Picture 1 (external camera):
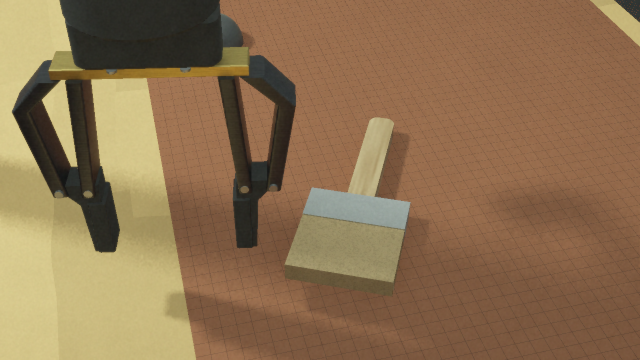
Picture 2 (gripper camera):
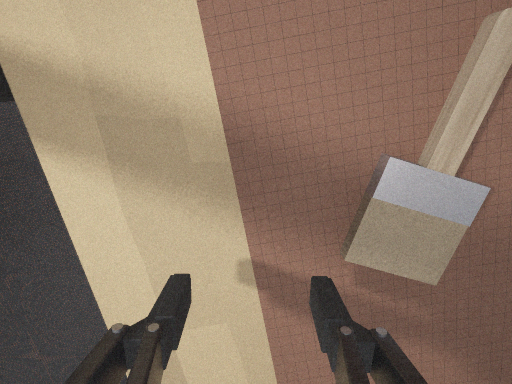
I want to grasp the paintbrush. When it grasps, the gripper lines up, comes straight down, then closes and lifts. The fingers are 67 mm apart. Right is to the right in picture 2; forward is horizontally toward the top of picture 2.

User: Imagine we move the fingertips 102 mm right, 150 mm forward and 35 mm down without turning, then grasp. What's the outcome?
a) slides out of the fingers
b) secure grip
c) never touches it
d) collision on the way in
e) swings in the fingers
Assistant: d

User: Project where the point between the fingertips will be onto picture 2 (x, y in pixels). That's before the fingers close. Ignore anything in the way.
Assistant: (443, 5)

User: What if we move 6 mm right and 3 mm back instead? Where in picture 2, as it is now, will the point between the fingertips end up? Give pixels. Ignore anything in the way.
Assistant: (261, 293)

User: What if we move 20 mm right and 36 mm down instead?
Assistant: (281, 257)

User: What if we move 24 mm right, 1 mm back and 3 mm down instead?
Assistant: (292, 286)

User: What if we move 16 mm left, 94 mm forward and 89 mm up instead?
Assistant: (167, 157)

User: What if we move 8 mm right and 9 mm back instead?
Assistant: (263, 303)

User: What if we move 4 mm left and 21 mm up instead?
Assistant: (242, 314)

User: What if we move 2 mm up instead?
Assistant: (250, 291)

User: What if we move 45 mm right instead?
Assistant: (330, 288)
